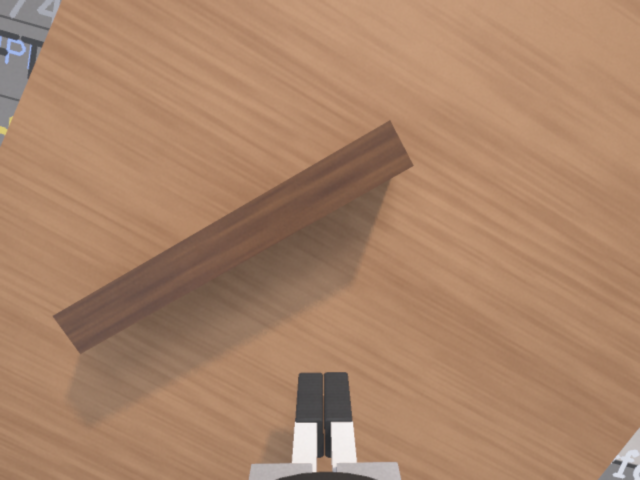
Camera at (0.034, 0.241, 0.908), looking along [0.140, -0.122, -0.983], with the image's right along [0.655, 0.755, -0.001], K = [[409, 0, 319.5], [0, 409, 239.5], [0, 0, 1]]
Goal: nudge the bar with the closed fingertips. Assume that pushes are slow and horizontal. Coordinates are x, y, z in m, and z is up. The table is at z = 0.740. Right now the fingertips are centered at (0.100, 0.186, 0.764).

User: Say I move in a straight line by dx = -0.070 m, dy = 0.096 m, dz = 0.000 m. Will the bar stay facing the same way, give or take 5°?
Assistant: No.

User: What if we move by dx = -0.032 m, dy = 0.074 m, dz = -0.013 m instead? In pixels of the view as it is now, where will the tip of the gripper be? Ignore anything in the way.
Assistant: (414, 196)

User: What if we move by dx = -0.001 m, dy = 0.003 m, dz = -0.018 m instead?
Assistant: (327, 361)

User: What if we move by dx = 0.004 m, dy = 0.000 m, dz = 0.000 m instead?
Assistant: (329, 397)
